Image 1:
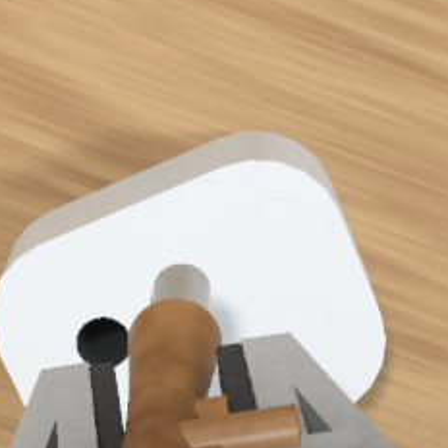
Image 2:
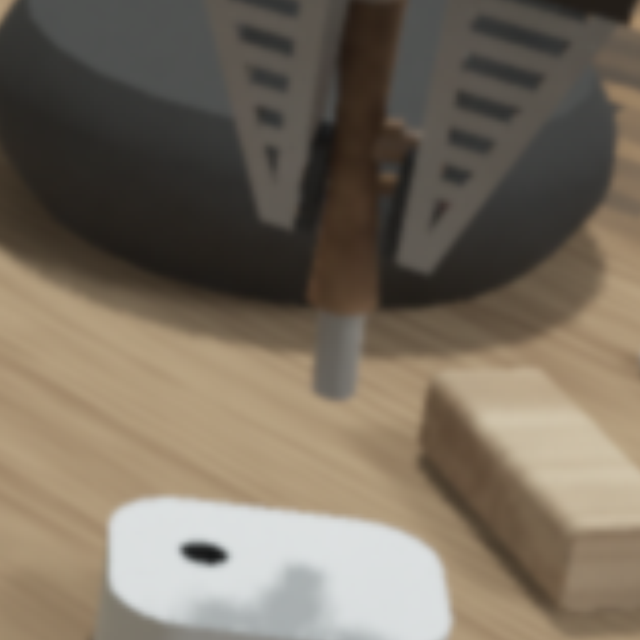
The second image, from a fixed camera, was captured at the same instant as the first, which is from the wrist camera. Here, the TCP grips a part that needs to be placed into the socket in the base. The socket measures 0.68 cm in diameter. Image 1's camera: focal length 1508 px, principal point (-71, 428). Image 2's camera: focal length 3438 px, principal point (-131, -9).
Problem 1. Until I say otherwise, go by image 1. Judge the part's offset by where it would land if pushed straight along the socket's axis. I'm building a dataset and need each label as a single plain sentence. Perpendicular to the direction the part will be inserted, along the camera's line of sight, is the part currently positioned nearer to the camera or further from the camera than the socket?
It is positioned nearer to the camera.
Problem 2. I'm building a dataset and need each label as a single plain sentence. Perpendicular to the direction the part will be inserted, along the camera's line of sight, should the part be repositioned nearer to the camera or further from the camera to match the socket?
It should be repositioned further from the camera.
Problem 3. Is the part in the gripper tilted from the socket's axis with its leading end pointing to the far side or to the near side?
Near side
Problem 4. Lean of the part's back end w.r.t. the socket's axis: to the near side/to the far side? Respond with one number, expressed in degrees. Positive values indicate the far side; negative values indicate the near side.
5
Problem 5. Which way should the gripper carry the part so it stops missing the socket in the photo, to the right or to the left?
It should carry it to the left.
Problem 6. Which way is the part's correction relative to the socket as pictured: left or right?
Left
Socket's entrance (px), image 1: (103, 343)
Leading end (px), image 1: (181, 289)
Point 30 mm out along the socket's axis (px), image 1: (86, 442)
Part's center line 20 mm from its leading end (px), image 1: (170, 371)
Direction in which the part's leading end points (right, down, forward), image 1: [0.20, -0.46, 0.87]
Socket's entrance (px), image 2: (204, 553)
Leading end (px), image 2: (333, 390)
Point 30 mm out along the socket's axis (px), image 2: (236, 346)
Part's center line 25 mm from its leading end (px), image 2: (350, 218)
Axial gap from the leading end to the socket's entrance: 21 mm
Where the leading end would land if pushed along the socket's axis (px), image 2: (309, 534)
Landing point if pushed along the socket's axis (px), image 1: (184, 232)
